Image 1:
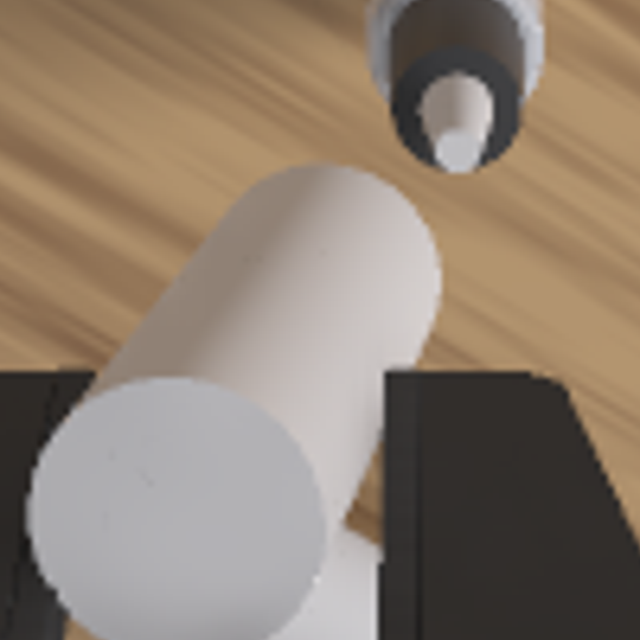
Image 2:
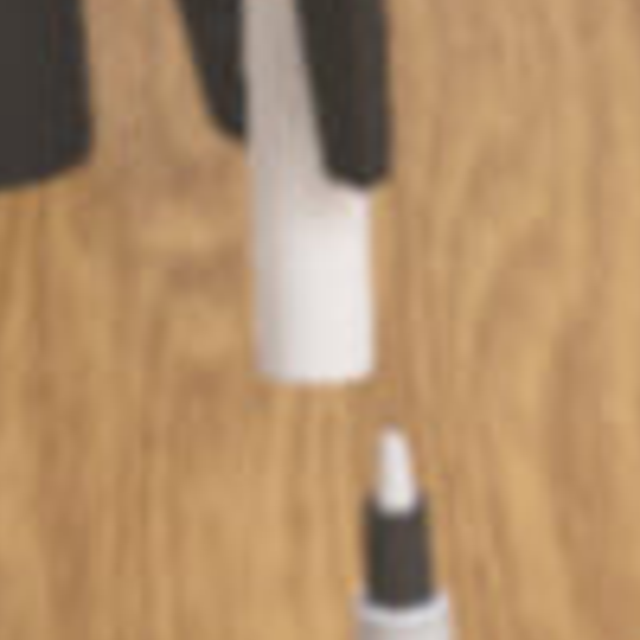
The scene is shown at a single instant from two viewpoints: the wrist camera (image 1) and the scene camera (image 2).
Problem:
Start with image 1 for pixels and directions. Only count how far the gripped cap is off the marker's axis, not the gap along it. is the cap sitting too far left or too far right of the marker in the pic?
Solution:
too far left

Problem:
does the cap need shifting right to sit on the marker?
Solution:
yes

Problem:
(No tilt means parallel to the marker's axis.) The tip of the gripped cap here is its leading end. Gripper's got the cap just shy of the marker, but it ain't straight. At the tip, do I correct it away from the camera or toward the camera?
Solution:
Toward

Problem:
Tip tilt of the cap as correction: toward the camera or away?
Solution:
As correction, the tip should be tilted 6° toward the camera.

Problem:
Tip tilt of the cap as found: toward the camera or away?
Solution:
As found, the tip is tilted 6° away from the camera.

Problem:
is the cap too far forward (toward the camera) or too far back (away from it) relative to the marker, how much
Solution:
too far back, 5.4 mm

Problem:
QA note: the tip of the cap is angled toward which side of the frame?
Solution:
Right
